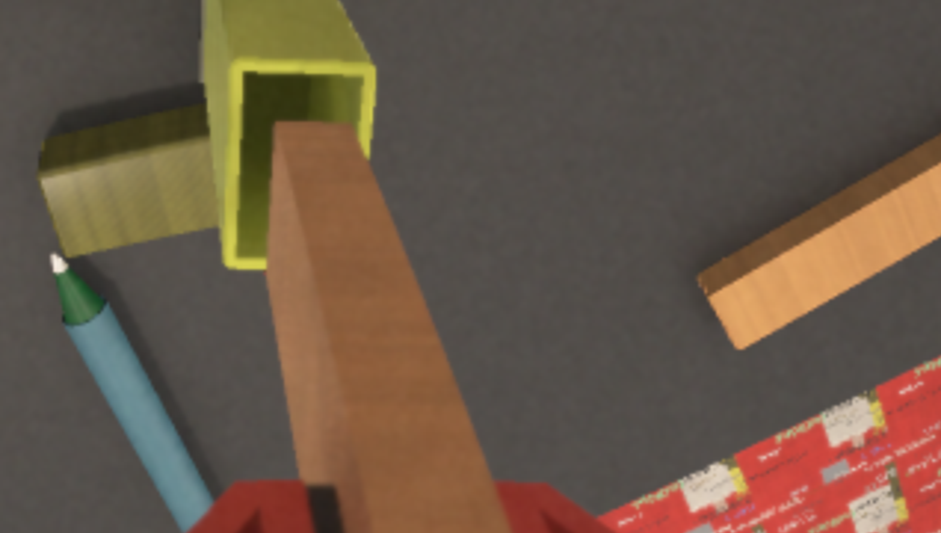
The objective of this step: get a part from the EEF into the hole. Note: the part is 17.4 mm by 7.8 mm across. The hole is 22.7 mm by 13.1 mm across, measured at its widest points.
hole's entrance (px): (297, 169)
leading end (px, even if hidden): (307, 198)
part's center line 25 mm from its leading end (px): (337, 310)
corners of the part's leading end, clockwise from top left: (280, 124), (344, 126), (332, 268), (272, 266)
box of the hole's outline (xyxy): [235, 71, 364, 261]
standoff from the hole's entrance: 9.9 mm

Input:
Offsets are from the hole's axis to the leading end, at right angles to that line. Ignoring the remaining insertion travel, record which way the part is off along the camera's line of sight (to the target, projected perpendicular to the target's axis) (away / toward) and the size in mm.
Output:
Toward, 0.7 mm
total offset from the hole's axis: 0.7 mm
